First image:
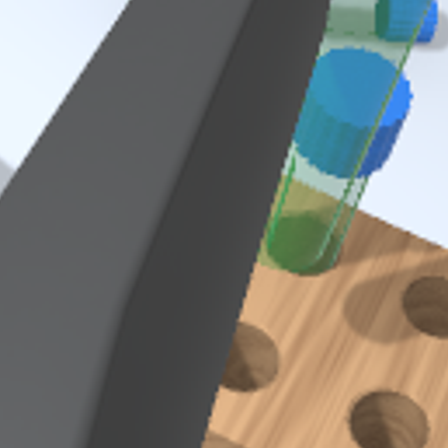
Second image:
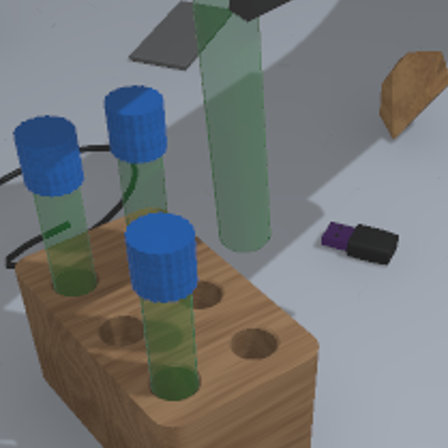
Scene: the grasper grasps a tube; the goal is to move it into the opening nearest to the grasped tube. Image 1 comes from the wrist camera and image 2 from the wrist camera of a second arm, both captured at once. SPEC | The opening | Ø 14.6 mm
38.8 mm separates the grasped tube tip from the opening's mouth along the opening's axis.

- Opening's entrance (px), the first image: [240, 354]
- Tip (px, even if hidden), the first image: [279, 237]
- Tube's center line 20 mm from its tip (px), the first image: [308, 160]
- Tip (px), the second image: [245, 238]
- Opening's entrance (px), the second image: [253, 342]
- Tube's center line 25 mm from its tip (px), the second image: [238, 152]
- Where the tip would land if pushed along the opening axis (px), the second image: [246, 347]
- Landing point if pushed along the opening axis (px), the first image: [245, 340]

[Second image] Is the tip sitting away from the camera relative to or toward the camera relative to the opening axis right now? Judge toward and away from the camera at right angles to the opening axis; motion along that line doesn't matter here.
Toward

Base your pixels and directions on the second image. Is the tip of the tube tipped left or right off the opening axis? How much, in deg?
4 deg right

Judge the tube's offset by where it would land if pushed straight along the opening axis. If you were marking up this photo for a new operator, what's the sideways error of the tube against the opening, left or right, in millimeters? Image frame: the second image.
Left, 2.3 mm

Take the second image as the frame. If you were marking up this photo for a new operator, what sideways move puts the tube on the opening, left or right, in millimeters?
Right, 2.3 mm

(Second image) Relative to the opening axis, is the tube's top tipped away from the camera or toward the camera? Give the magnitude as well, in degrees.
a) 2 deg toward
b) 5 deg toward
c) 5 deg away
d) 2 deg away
a

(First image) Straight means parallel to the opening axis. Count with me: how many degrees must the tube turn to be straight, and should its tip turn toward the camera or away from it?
4 degrees, away from the camera.
